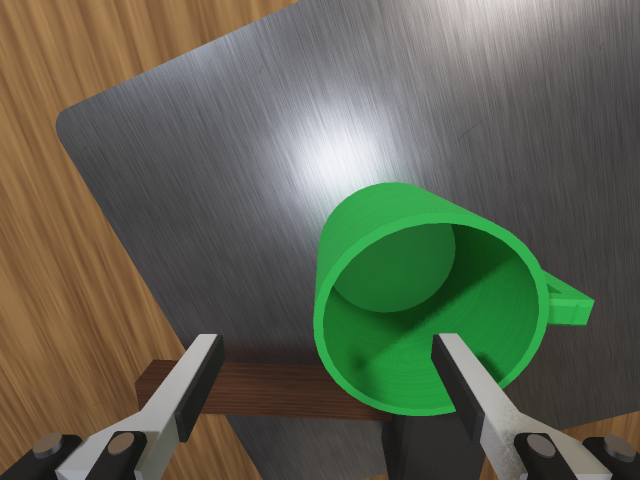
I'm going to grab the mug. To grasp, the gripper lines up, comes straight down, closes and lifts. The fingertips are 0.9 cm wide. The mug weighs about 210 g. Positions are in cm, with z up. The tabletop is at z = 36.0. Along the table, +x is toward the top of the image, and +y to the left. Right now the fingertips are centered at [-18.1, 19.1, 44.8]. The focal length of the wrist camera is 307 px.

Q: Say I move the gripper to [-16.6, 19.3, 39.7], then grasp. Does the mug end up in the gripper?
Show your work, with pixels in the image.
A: Open fingertips: [249, 251] and [395, 250]
Their height above the table: 3.7 cm
Way in: clear.
The fingers overlap it by 4.0 cm from their tips.
Width at the pads: 0.6 cm
Once gripped, the pads press on it head-on.
Weight: about 210 g
Center of mass: [411, 274], 4.5 cm horizontally from the middle of where it's gripped
The pads can hold that.
Answer: Yes.

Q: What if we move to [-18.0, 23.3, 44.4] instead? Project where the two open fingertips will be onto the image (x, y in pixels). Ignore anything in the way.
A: [108, 335] and [306, 335]

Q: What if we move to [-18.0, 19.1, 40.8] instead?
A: [251, 289] and [403, 288]
